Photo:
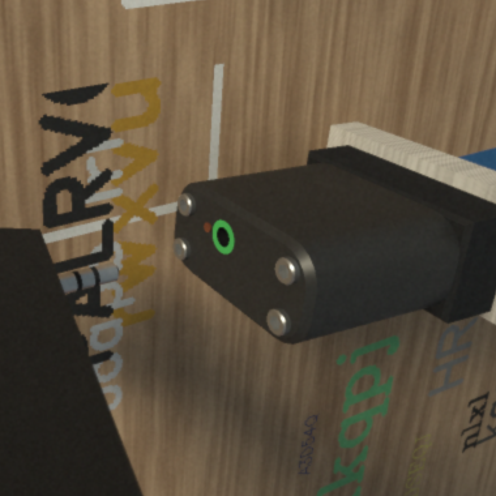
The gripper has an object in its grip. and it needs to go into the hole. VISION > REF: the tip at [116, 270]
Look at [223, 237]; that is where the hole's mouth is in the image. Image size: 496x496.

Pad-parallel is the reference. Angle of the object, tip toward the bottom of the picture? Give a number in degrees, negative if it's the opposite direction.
-4.6
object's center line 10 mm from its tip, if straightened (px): [66, 280]
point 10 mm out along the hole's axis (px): [180, 245]

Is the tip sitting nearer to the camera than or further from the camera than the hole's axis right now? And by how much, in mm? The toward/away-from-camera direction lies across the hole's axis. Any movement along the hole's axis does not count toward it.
2.5 mm nearer

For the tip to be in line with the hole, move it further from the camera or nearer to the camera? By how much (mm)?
2.5 mm further
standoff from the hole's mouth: 26.2 mm
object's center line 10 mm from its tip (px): [66, 283]
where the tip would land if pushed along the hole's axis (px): [233, 247]

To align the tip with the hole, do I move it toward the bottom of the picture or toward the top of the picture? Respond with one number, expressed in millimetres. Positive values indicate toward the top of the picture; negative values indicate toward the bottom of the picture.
+2.4

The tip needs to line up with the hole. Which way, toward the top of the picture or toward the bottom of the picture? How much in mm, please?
2.4 mm up
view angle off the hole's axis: 54.3°
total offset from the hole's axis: 3.5 mm
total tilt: 2.8°
